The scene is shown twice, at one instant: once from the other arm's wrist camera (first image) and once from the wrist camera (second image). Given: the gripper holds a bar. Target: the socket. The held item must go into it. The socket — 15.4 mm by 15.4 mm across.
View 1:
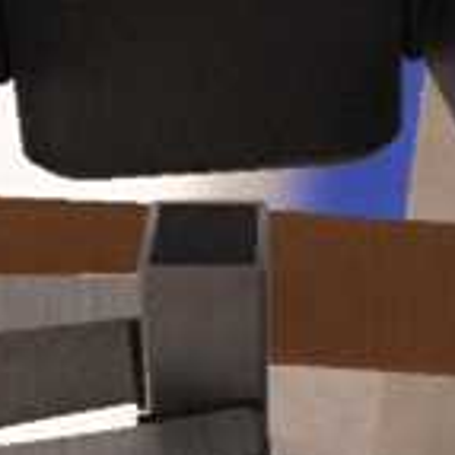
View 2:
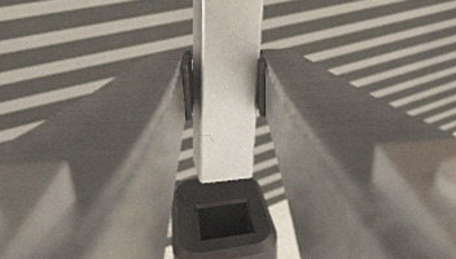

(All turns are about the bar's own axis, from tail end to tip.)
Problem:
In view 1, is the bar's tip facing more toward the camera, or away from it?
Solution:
toward
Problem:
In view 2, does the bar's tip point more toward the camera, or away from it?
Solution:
away
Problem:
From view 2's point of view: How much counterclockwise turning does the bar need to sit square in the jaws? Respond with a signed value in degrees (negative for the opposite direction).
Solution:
-11
